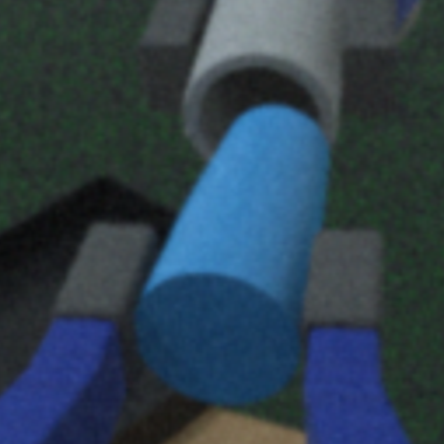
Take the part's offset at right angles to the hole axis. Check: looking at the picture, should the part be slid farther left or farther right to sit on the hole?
Farther left
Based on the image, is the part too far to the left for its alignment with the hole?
No
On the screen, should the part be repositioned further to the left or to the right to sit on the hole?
It should be repositioned further to the left.
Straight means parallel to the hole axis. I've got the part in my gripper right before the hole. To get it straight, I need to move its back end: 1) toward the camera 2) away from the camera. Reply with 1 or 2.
2
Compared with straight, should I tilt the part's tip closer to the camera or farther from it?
Closer to the camera.
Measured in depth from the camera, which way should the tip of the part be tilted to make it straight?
Toward the camera
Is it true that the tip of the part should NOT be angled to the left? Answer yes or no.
no
